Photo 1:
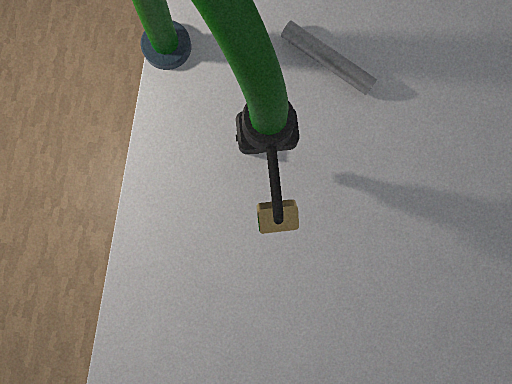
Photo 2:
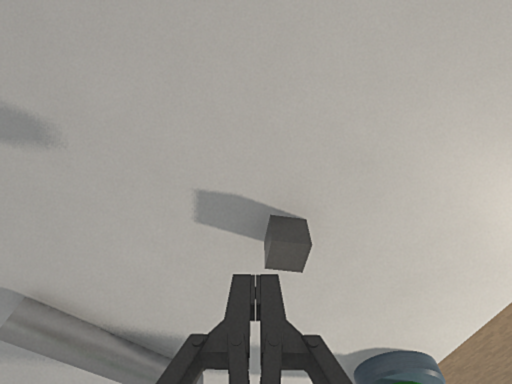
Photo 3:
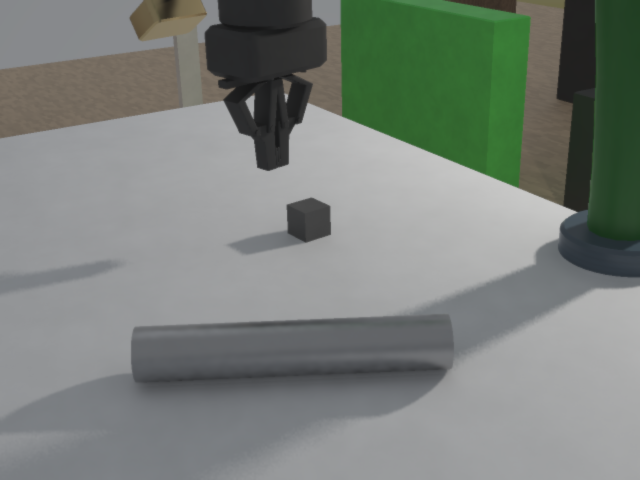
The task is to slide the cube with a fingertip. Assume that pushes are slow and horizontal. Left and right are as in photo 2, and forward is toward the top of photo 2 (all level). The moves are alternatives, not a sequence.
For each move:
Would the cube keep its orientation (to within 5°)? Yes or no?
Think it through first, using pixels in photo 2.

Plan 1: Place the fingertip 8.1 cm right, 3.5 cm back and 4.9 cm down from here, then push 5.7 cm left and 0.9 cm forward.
Center of mass: (286, 243)
Path: (368, 259) to (289, 250)
Looking along the push, its line passes 0.7 cm left of the center of mass.
Pushing on the left turns it clockwise.
Answer: No

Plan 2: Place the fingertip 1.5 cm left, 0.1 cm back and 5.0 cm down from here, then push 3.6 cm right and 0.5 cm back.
Center of mass: (286, 243)
Path: (233, 221) to (287, 228)
Looking along the push, its line passes 1.2 cm left of the center of mass.
Pushing on the left turns it clockwise.
Answer: No
